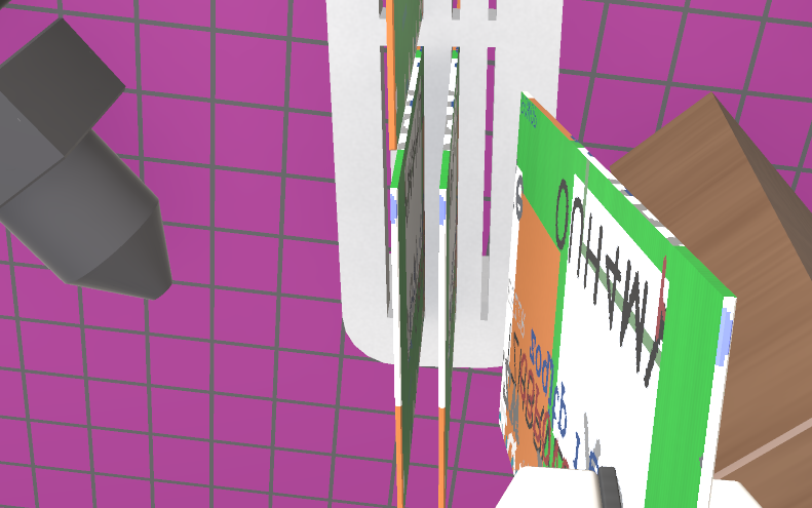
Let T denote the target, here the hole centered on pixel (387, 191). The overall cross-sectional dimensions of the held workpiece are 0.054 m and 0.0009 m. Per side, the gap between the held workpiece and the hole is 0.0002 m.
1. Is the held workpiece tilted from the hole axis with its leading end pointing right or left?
Left
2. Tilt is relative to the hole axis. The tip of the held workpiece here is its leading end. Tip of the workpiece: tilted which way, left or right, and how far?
6° to the left
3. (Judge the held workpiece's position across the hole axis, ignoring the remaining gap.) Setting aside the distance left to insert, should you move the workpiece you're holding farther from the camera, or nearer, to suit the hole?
Farther
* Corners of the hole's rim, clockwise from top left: (380, 51), (388, 51), (394, 313), (387, 313)
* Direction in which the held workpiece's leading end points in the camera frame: [-0.08, -0.26, 0.96]
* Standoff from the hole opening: 25.2 mm
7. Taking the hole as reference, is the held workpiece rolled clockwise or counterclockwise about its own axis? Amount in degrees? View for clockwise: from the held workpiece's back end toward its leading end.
Clockwise, 3°
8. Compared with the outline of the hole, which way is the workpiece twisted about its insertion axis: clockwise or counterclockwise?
It's twisted clockwise.
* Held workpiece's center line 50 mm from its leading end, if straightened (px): (521, 496)
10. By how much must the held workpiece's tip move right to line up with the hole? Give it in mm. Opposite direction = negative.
-21.6
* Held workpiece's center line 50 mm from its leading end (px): (581, 414)
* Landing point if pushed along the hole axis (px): (509, 189)
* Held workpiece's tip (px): (512, 263)
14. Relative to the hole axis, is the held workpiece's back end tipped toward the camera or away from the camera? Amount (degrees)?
Toward, 13°
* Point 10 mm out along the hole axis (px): (382, 218)
